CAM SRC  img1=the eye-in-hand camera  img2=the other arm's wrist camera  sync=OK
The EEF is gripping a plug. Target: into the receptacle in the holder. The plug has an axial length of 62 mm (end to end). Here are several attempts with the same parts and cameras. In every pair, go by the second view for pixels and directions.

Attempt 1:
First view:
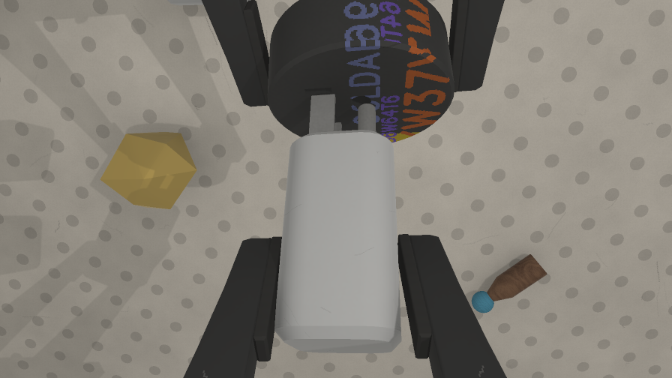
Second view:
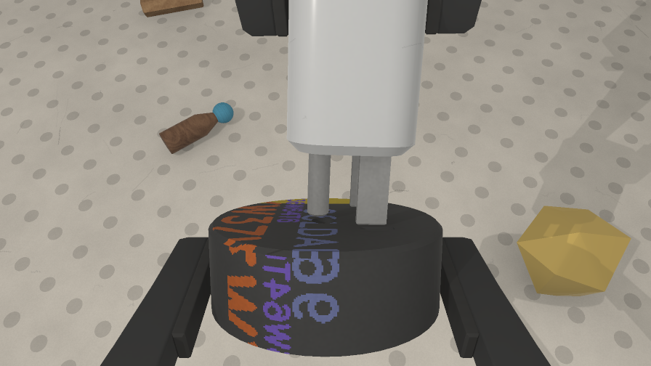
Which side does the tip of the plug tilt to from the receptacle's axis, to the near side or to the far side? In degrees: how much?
5 degrees to the far side
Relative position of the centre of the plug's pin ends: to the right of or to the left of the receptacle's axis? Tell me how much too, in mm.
2 mm left
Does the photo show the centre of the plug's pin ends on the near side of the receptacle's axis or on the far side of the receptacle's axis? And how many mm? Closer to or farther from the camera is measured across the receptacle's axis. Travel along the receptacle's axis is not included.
2 mm to the far side
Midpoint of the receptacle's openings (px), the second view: (350, 220)
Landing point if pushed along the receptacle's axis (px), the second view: (343, 218)

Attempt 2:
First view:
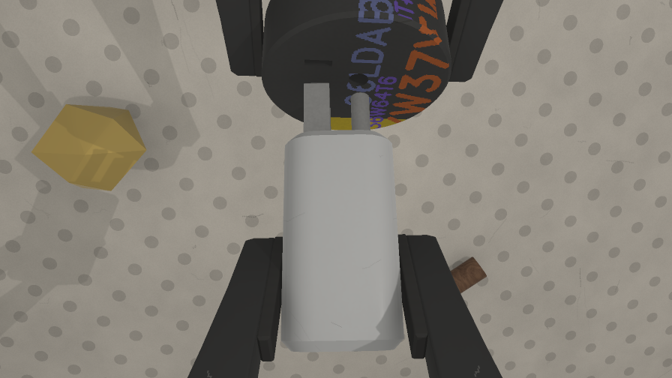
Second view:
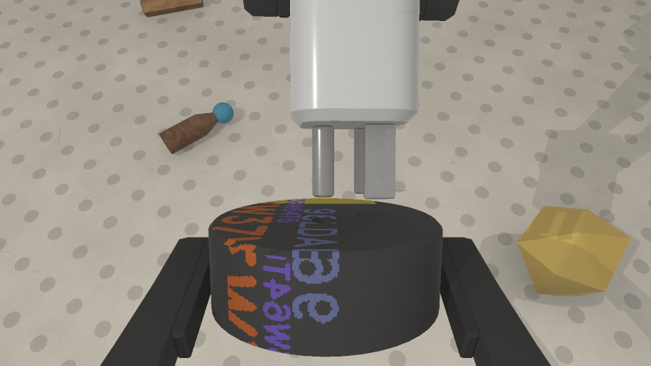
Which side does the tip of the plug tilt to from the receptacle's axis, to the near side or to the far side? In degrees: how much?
5 degrees to the near side
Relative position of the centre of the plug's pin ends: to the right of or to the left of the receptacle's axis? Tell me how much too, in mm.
0 mm
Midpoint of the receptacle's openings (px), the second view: (350, 220)
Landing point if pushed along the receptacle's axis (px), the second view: (349, 220)

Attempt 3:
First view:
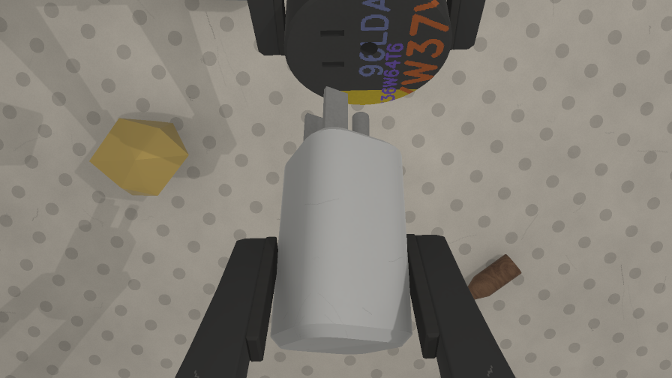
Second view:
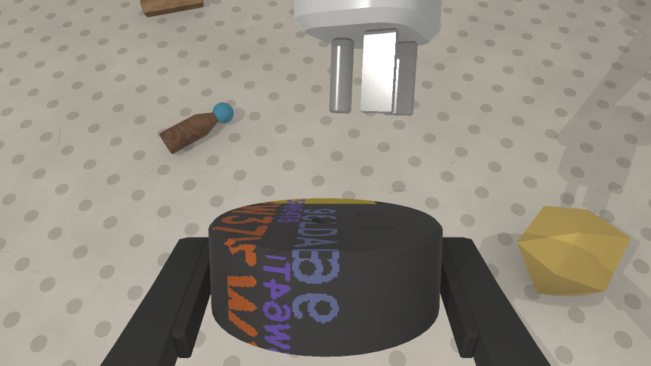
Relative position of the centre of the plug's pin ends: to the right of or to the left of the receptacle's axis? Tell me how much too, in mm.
3 mm right
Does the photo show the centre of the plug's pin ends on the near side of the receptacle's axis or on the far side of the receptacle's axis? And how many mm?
1 mm to the near side
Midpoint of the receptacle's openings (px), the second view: (350, 220)
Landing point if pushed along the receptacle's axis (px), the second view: (363, 221)

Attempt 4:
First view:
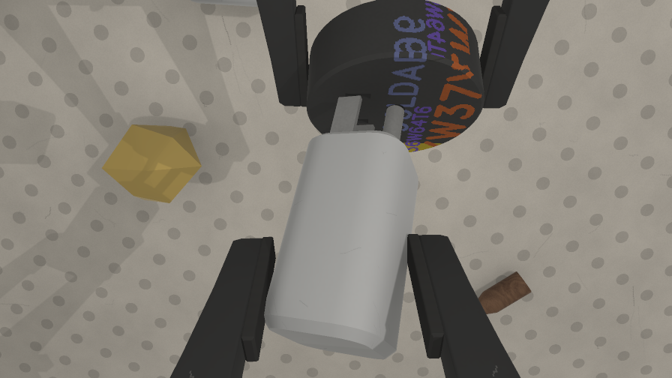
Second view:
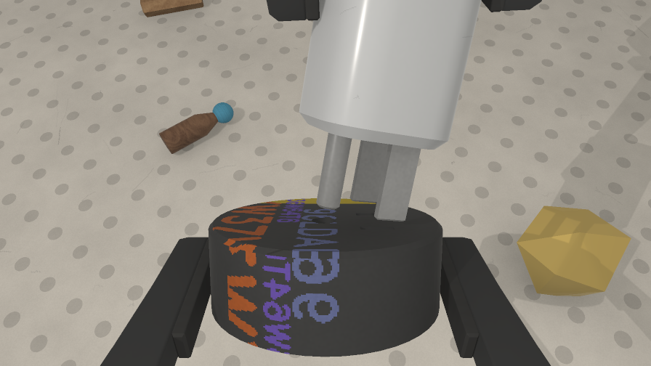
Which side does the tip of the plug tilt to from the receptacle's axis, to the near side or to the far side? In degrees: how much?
3 degrees to the far side
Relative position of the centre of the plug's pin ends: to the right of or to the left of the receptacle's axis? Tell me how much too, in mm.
1 mm right
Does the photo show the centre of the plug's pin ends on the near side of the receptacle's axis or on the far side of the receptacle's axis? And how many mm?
5 mm to the near side
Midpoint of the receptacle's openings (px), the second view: (350, 220)
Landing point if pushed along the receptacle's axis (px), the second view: (353, 226)

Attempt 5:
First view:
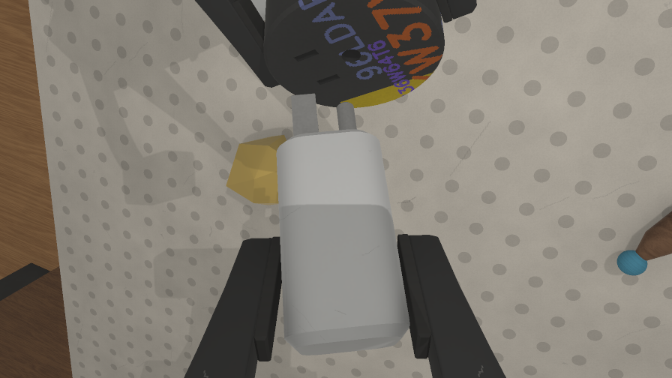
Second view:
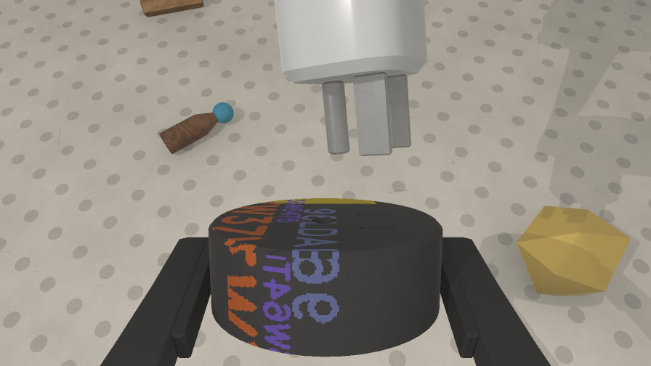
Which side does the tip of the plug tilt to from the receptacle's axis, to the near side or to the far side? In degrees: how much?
2 degrees to the far side
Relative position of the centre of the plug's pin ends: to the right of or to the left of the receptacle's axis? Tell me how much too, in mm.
3 mm right
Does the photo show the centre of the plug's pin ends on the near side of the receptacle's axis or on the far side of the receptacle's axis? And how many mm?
1 mm to the near side
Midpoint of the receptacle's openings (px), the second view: (350, 220)
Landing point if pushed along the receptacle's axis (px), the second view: (362, 221)

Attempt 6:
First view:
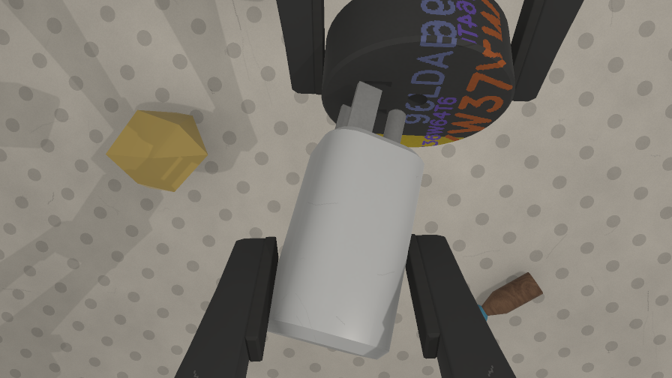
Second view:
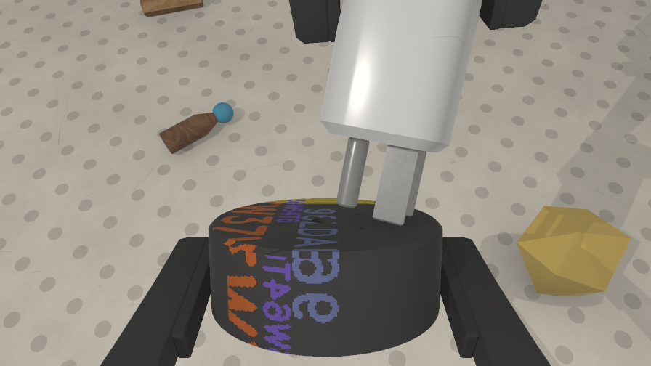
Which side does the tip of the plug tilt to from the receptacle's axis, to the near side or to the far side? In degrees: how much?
1 degree to the near side
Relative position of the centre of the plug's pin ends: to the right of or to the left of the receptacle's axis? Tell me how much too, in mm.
4 mm right
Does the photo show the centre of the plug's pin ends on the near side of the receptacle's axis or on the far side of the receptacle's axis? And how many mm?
1 mm to the far side
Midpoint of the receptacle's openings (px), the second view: (350, 220)
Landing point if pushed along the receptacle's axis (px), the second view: (370, 220)
